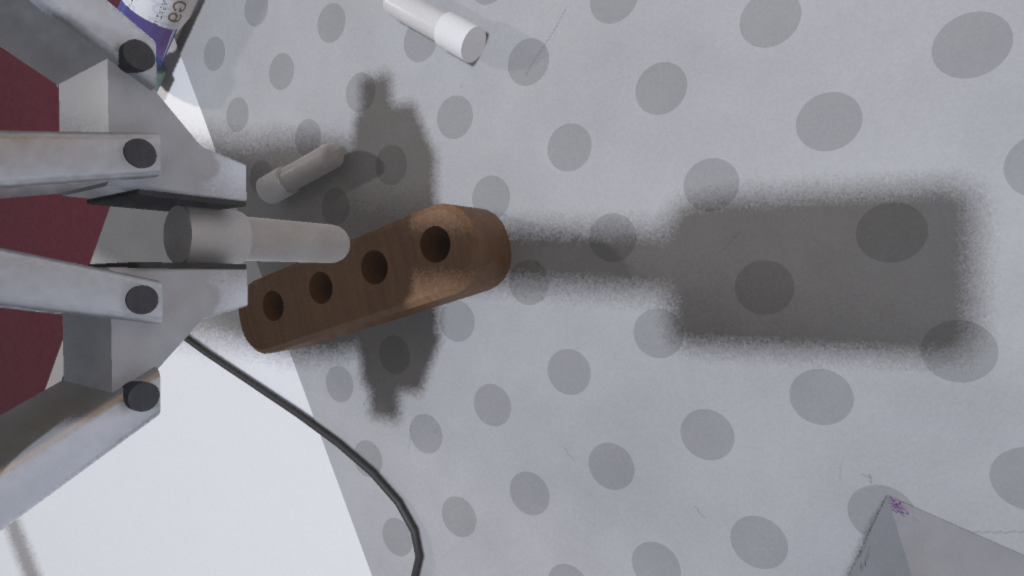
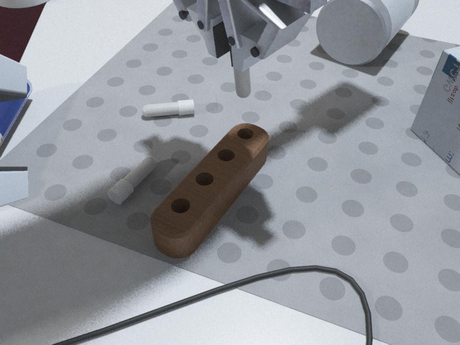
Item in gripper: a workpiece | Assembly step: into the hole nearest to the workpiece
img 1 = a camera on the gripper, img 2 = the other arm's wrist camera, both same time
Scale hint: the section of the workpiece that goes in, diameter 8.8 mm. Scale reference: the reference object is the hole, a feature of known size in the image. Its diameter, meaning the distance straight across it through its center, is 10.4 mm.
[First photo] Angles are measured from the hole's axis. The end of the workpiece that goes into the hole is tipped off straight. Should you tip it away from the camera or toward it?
away
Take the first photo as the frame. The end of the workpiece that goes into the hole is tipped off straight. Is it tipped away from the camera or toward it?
toward
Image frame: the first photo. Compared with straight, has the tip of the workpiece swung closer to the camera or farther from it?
closer
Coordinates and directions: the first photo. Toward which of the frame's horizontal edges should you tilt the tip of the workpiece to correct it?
Toward the top edge
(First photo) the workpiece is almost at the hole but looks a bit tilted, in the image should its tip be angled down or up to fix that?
its tip should be angled up.
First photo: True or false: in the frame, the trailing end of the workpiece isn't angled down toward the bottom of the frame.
True
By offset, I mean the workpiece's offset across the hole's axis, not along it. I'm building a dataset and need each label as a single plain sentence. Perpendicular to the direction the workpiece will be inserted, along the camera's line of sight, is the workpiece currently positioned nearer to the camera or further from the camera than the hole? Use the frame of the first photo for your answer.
It is positioned further from the camera.
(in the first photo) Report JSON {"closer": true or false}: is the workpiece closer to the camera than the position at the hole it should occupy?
{"closer": false}
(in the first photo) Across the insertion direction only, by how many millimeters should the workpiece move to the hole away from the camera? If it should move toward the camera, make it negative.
-3.5 mm
